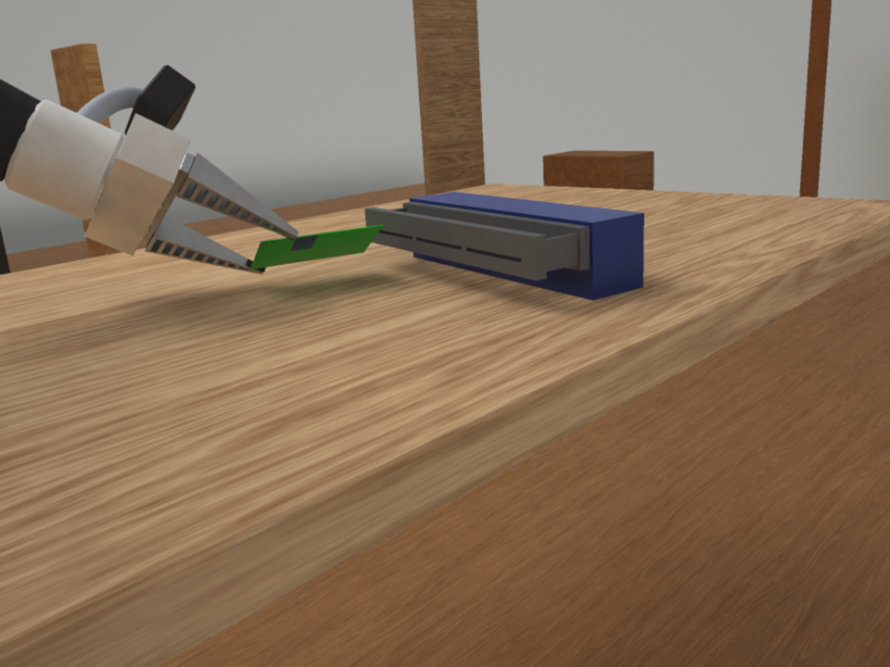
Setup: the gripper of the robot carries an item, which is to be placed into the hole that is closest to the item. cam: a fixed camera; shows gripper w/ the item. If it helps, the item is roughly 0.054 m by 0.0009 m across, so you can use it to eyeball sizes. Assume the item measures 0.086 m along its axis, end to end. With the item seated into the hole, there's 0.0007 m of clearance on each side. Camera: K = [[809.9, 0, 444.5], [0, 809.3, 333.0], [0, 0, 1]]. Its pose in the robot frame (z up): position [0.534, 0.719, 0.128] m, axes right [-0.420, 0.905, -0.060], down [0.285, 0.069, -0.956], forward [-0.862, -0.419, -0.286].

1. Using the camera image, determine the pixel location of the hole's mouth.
[392, 234]

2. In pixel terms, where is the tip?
[373, 239]

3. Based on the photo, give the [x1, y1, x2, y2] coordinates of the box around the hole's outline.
[373, 228, 412, 239]

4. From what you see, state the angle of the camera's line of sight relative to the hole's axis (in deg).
60 deg

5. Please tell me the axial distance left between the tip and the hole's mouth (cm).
1.65 cm

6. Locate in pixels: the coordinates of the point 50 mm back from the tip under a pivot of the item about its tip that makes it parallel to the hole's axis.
[310, 249]

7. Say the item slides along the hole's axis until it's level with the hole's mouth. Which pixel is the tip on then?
[392, 235]

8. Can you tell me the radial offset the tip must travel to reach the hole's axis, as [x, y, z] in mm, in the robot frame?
[-0.2, -0.3, 1.3]

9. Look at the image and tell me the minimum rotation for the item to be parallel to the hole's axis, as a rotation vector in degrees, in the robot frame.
[0, 0, 9]

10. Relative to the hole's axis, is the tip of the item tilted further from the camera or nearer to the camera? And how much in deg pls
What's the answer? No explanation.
Nearer, 9 deg

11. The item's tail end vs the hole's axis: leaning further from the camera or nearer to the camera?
Further

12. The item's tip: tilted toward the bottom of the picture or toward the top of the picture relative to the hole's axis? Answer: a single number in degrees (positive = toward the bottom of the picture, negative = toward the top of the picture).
+1

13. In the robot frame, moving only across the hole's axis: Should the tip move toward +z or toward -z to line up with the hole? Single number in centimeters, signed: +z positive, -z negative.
+0.13

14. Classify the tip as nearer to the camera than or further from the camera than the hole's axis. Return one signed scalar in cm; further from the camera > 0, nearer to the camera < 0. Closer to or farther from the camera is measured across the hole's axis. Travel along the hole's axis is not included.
-0.01

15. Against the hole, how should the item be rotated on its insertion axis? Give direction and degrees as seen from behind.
Clockwise 29°

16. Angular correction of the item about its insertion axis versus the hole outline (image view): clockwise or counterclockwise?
clockwise
